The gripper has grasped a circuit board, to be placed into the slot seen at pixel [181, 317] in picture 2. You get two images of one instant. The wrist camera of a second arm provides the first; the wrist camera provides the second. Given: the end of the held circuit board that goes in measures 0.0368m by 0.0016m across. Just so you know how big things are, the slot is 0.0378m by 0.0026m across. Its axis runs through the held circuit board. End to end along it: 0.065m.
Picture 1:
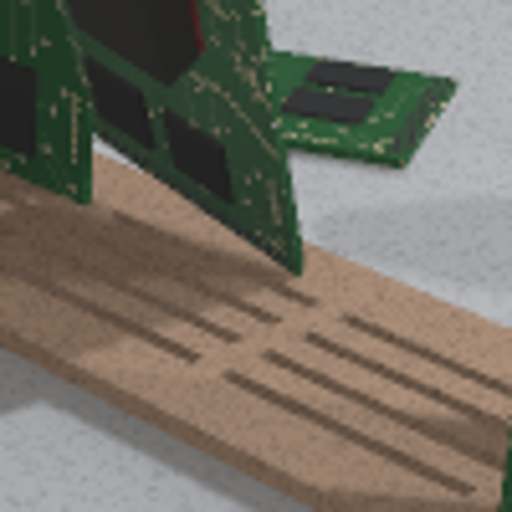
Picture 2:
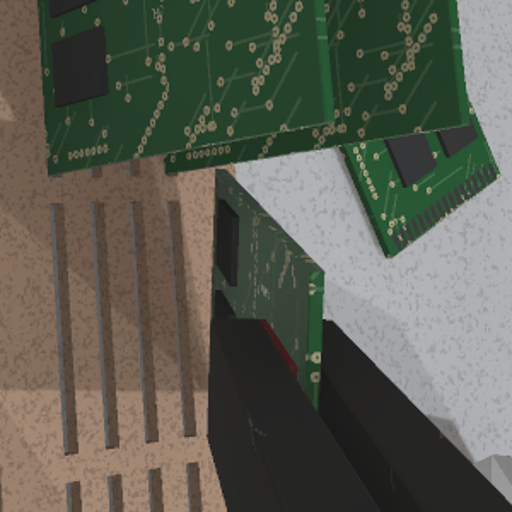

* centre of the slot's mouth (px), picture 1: (209, 257)
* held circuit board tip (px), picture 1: (199, 203)
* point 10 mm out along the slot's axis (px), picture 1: (213, 189)
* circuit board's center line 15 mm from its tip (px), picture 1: (186, 142)
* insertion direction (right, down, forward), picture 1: [-0.03, 0.91, 0.42]
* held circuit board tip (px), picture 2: (216, 281)
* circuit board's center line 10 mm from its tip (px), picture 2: (226, 298)
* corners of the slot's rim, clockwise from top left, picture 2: (166, 200), (179, 200), (196, 436), (183, 438)
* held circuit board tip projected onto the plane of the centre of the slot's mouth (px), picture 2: (196, 282)
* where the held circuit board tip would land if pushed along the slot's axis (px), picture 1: (197, 236)
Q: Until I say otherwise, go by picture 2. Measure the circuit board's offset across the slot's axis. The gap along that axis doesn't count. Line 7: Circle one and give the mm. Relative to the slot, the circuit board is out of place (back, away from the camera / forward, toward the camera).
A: Back, away from the camera, 3.3 mm
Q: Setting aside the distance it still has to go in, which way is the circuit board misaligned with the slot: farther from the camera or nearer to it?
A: Farther
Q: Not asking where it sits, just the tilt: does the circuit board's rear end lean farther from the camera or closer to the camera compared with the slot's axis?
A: closer
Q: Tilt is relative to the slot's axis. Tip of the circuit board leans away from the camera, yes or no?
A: Yes
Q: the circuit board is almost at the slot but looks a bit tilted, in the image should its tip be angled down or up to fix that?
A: its tip should be angled down.
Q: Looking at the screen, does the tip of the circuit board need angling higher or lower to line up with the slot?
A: Lower
